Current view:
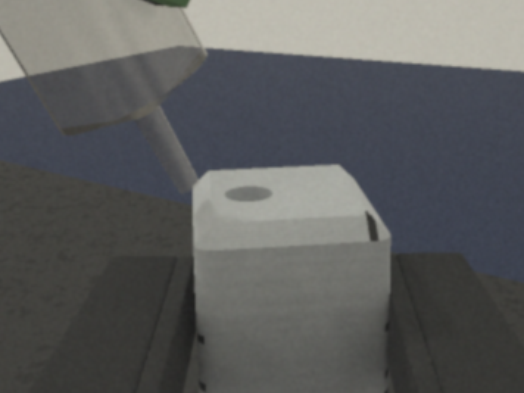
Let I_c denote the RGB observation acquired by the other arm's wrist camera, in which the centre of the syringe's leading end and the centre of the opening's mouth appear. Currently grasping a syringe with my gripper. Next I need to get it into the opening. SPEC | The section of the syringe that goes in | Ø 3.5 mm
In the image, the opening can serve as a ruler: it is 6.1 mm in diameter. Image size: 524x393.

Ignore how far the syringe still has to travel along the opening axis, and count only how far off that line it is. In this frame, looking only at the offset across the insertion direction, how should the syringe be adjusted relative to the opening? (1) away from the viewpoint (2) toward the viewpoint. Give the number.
2
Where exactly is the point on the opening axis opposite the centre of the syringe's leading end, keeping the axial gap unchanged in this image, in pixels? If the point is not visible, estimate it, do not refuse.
(248, 187)
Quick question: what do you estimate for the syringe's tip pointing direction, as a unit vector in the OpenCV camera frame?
[0.44, 0.85, 0.30]
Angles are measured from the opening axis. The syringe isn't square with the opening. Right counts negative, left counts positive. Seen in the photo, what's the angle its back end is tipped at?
26°
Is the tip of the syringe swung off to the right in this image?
Yes.
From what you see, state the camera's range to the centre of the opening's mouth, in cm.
10.3 cm
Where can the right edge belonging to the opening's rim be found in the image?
(272, 192)
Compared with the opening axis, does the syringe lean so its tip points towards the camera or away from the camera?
away
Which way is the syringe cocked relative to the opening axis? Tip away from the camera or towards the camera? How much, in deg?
5 degrees away
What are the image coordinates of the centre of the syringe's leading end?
(189, 186)
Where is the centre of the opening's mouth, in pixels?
(248, 193)
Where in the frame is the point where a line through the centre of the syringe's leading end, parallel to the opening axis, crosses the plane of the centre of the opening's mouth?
(189, 192)
